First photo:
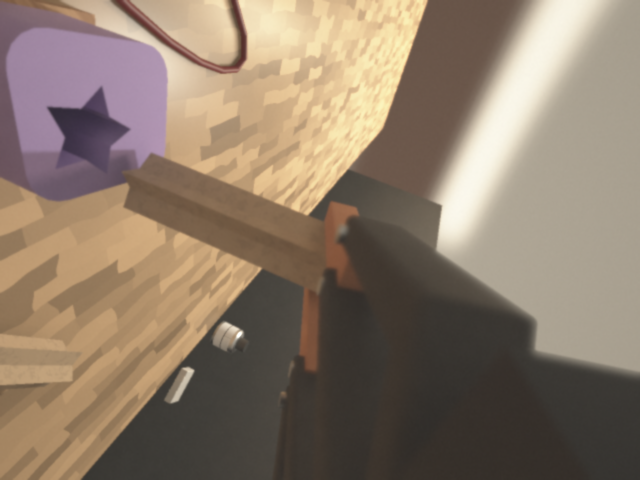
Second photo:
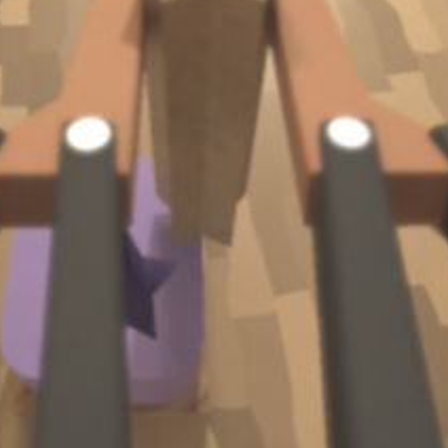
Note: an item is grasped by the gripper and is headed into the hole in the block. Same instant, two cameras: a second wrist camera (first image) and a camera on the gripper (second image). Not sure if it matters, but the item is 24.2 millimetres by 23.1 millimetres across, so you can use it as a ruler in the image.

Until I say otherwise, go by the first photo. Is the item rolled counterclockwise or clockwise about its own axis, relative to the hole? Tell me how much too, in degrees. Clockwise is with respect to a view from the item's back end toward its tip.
0 degrees
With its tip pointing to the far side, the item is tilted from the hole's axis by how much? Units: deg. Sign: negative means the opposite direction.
-1
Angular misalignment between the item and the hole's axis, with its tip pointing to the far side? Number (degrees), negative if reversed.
-1
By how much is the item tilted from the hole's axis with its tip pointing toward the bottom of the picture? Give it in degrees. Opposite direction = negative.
1
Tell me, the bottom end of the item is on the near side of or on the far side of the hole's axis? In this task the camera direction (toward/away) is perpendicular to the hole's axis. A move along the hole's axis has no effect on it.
far side
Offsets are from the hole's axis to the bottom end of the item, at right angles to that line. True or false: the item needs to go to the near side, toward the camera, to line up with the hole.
True
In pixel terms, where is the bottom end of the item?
(143, 182)
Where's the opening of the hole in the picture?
(91, 134)
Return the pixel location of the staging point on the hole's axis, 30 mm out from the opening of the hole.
(167, 166)
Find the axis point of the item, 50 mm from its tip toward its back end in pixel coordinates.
(252, 228)
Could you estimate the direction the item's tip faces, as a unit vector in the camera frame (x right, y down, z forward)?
[-0.91, -0.38, 0.15]
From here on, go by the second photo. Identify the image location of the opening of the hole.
(120, 284)
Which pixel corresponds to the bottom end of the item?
(201, 208)
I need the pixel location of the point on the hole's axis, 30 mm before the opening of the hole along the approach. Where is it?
(110, 243)
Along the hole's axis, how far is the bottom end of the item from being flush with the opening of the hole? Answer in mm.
3.8 mm
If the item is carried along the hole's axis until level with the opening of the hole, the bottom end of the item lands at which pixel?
(200, 214)
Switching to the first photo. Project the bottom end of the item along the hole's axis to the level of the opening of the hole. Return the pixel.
(135, 179)
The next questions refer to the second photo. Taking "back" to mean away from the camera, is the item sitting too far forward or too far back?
too far back
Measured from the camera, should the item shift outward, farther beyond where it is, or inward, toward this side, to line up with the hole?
Inward
